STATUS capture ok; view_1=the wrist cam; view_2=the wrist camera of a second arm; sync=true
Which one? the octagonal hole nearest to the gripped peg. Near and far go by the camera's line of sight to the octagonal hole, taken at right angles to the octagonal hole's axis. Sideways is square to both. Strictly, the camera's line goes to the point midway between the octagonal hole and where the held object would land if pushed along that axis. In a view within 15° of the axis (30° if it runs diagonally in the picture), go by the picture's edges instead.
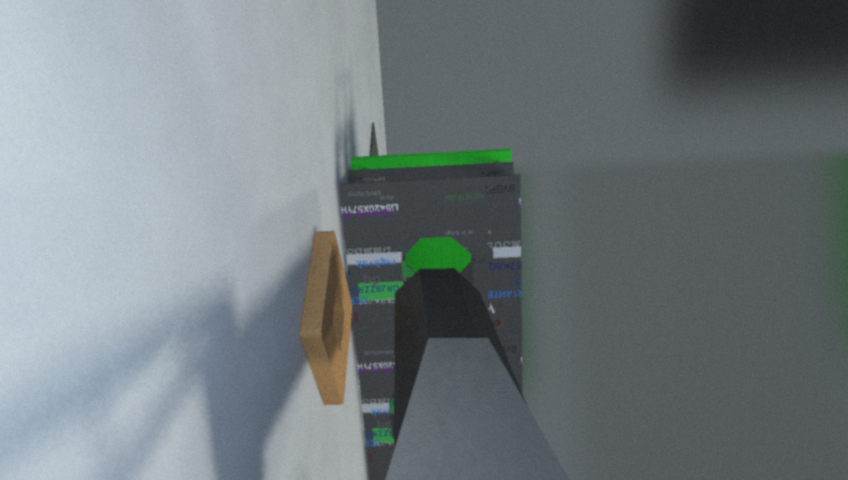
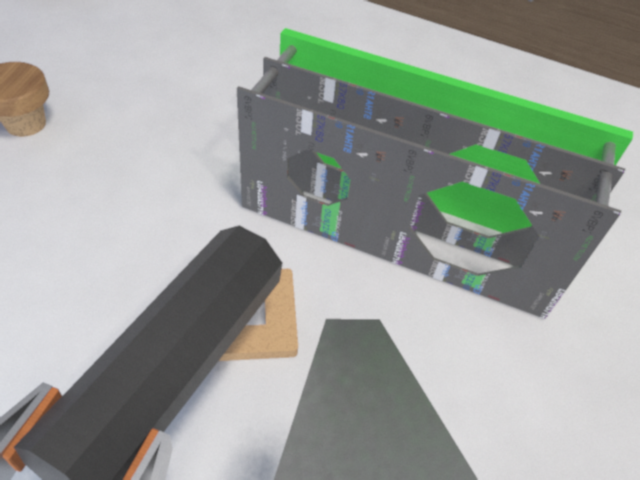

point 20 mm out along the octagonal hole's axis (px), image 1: (437, 289)

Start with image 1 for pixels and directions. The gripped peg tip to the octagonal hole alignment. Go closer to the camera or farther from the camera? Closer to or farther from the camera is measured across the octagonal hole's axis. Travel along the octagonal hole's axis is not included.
farther

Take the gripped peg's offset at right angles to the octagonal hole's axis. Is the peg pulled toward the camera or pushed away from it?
pulled
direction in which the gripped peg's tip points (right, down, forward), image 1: [-0.04, -0.23, 0.97]
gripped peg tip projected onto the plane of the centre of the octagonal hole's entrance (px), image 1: (437, 255)
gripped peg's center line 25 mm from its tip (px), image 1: (442, 335)
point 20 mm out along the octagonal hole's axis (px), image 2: (300, 206)
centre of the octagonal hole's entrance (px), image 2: (317, 178)
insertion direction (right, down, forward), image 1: [0.02, -0.32, 0.95]

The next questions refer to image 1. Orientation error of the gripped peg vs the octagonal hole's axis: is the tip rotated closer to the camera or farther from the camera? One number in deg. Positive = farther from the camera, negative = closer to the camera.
6
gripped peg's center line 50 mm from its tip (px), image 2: (174, 343)
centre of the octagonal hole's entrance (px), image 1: (437, 271)
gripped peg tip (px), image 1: (437, 309)
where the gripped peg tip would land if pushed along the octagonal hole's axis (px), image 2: (303, 173)
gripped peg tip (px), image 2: (250, 255)

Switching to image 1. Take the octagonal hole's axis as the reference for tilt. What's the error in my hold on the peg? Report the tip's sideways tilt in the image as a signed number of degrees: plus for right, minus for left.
-4°

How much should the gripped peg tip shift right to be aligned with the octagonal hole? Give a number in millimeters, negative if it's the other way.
0.2

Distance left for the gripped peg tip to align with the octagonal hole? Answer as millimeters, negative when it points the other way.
-0.2
